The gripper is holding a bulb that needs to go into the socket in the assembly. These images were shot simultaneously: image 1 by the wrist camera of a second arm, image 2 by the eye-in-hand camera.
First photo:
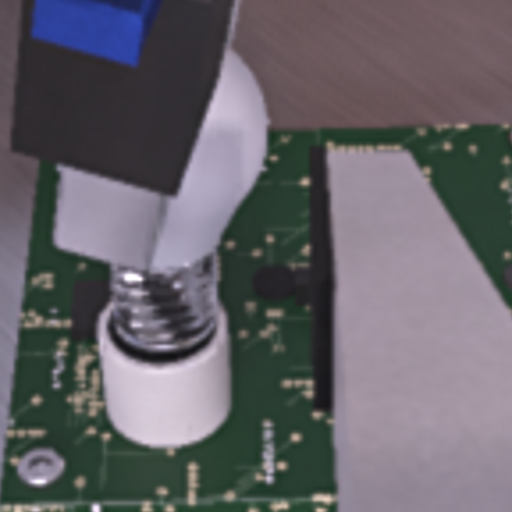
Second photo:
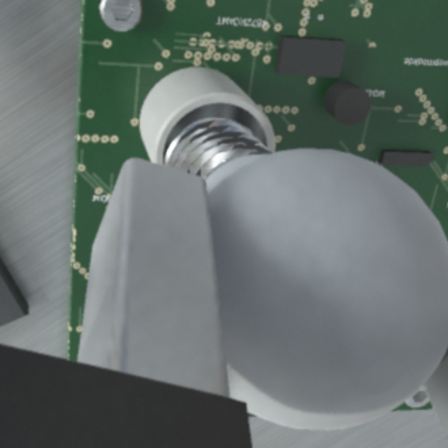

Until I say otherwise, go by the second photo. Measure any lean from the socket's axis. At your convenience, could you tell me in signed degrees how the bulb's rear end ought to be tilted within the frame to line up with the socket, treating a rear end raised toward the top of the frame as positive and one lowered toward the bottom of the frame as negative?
+2°

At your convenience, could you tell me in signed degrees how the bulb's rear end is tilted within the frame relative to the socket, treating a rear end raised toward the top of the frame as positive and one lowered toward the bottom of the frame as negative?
-2°

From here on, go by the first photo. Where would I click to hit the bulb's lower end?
(165, 320)

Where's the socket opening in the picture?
(162, 323)

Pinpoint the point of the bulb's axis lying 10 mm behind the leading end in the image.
(164, 261)

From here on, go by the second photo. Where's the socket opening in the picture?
(215, 154)

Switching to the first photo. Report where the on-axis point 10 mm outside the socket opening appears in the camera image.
(158, 269)

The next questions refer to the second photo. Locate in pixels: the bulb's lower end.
(209, 162)

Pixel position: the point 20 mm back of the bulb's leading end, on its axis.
(267, 233)

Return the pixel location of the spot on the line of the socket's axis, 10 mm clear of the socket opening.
(233, 182)

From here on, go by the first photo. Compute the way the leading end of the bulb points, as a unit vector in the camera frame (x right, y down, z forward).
[-0.01, 0.80, 0.60]

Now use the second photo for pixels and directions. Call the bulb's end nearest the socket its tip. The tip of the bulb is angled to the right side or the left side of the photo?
It is angled to the left side.

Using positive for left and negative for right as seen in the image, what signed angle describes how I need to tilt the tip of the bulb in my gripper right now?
-6°

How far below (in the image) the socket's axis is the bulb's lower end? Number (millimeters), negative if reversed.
0.5

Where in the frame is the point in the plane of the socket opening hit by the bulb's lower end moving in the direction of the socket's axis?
(207, 157)

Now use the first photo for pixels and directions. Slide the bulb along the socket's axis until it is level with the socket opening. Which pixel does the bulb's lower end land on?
(166, 329)

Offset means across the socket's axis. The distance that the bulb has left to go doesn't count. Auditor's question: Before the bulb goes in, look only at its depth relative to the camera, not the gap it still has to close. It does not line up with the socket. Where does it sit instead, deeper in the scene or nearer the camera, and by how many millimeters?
Nearer the camera, 1.2 mm

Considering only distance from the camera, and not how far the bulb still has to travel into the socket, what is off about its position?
It is too close to the camera
